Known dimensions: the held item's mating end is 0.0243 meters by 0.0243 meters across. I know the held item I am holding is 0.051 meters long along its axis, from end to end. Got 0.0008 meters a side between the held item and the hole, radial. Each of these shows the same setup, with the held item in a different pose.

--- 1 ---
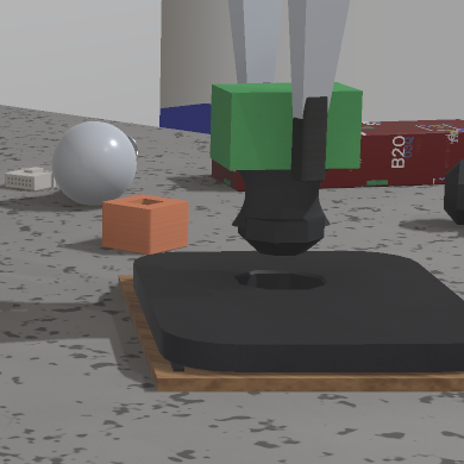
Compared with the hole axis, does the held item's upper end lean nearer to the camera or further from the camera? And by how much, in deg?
0°

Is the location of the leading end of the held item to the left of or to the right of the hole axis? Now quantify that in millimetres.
0.5 mm left

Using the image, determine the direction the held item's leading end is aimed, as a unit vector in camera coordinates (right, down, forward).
[0.01, 0.98, 0.19]

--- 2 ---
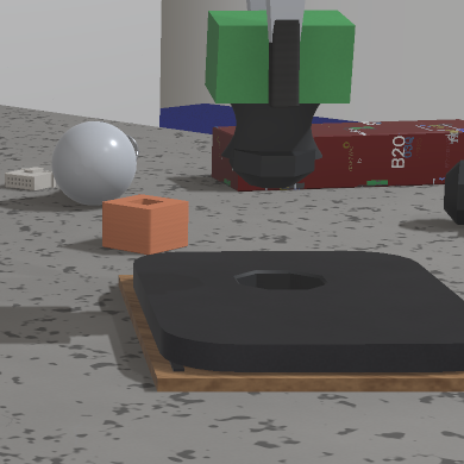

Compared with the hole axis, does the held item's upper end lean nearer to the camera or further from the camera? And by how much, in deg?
6° nearer

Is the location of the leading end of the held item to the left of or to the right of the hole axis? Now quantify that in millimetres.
4.0 mm left

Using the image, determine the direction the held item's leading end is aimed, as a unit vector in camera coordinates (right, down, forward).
[0.01, 0.95, 0.30]

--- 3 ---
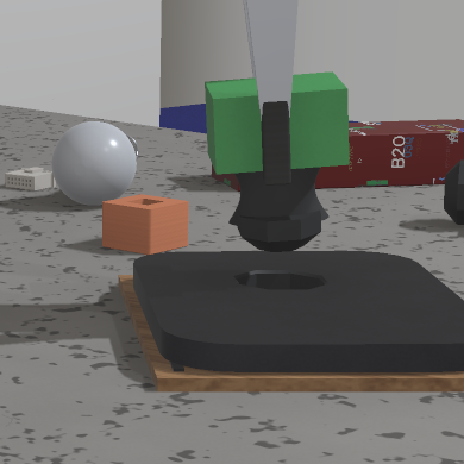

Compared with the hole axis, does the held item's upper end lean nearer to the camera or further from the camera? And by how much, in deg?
6° nearer

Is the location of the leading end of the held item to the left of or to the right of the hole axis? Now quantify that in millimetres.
0.7 mm left

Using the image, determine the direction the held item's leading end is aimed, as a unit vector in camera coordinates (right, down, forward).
[0.10, 0.96, 0.27]

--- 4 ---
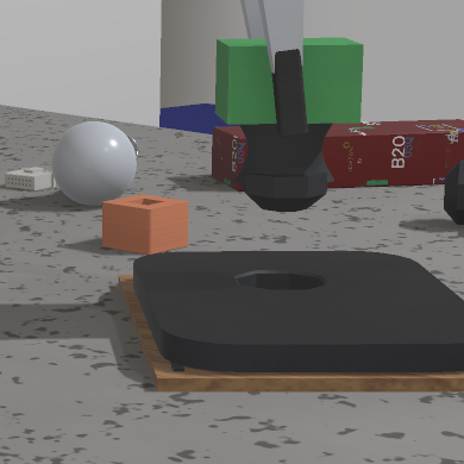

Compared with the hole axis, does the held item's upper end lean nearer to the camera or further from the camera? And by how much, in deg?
0°

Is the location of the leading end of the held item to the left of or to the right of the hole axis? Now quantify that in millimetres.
0.0 mm

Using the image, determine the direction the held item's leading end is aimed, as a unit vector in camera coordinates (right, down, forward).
[0.02, 0.98, 0.20]

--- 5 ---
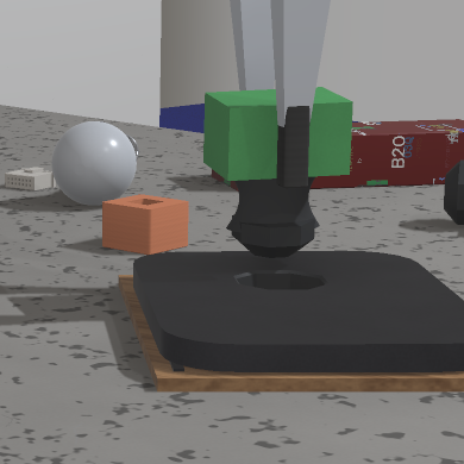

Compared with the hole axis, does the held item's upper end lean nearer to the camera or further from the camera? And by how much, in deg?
4° nearer

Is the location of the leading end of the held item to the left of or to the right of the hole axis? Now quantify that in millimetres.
3.0 mm left

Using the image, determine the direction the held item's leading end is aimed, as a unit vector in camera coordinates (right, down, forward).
[0.03, 0.96, 0.27]

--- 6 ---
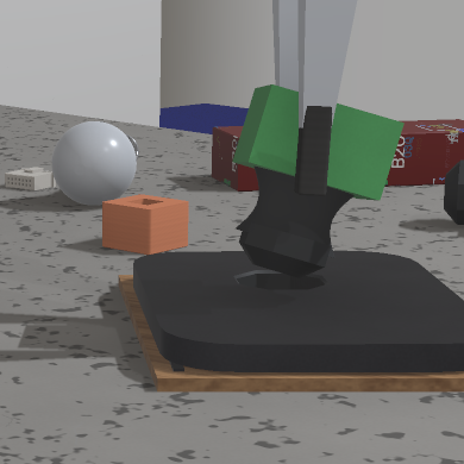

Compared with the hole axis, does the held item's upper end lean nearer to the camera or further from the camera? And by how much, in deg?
12° further

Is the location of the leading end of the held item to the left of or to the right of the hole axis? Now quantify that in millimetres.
1.5 mm left

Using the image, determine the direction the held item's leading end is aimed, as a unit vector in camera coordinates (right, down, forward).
[-0.28, 0.96, 0.06]

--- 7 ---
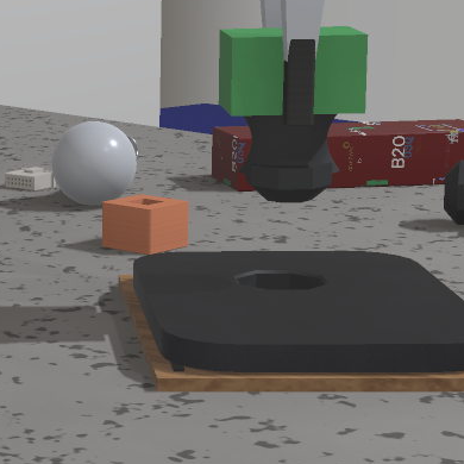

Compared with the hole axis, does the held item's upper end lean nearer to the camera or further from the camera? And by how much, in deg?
1° nearer

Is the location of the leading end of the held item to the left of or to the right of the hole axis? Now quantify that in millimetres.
1.4 mm right

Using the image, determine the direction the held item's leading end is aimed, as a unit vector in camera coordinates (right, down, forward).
[0.03, 0.98, 0.21]

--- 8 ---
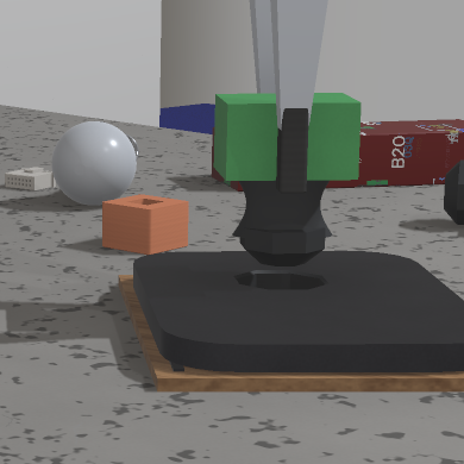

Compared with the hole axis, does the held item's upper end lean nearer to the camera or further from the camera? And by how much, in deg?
0°

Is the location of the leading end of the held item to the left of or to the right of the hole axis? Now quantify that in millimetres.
0.0 mm

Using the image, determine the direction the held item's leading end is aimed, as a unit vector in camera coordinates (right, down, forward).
[0.02, 0.98, 0.20]
